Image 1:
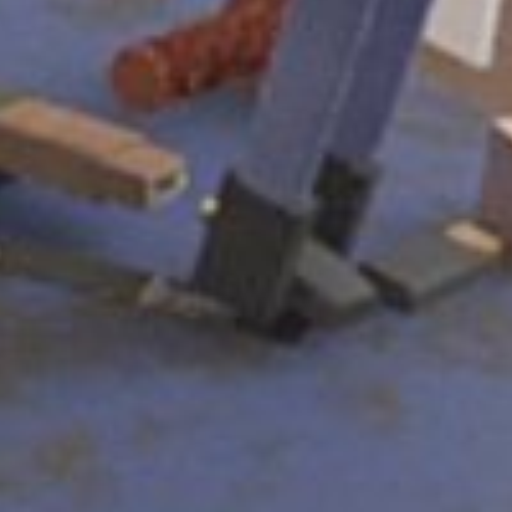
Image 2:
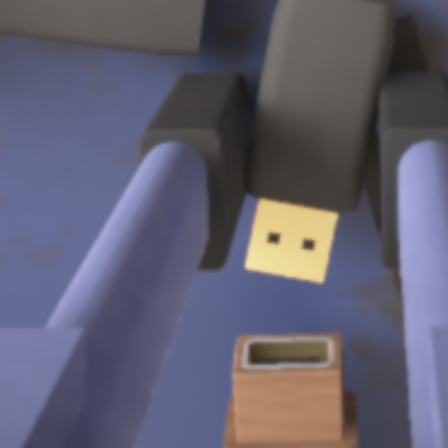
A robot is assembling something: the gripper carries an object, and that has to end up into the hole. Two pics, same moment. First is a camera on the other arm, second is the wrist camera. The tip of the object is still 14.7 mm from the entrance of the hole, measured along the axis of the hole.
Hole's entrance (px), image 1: [165, 185]
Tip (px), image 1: [216, 206]
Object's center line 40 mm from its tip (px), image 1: [341, 302]
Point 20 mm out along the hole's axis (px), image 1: [236, 210]
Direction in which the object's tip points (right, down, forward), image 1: [-0.57, -0.58, 0.58]
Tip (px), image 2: [284, 269]
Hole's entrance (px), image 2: [288, 352]
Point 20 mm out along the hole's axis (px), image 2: [283, 242]
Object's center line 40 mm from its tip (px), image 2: [335, 17]
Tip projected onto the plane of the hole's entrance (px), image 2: [288, 349]
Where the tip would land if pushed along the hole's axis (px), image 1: [164, 188]

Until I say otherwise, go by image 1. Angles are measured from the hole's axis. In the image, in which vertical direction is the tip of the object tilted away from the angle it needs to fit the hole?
Up

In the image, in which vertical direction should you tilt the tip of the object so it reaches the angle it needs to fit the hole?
Down

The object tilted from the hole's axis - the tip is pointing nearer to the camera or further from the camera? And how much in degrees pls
Further, 7°

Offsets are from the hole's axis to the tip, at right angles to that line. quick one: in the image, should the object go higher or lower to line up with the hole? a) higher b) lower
a

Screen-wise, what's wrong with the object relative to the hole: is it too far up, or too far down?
It's too far down on the screen.

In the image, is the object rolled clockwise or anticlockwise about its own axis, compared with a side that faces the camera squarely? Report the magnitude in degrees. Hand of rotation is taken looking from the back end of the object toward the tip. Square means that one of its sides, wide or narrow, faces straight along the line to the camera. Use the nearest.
Can't tell exactly from this view: probably between 4° clockwise and 42° anticlockwise. A closer look or another angle would help.

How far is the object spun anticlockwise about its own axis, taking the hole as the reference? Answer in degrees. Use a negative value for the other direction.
-2

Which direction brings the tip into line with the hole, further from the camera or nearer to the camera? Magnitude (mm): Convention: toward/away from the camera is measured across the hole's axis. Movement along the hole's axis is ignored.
0 mm
